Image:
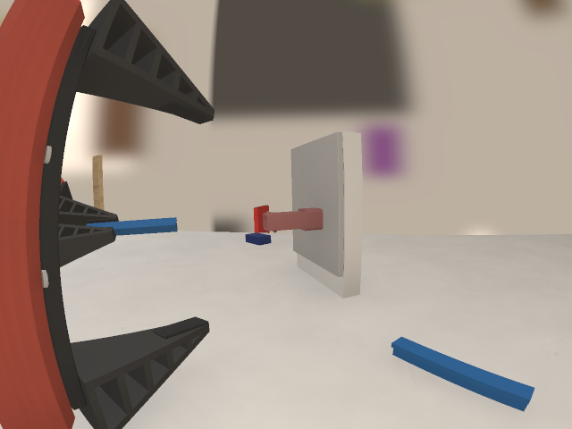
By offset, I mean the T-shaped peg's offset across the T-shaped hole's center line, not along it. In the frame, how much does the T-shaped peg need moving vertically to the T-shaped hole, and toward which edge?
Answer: 2 mm, toward the bottom edge

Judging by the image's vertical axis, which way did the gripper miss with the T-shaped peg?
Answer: Up

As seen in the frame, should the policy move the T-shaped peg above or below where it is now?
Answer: Below
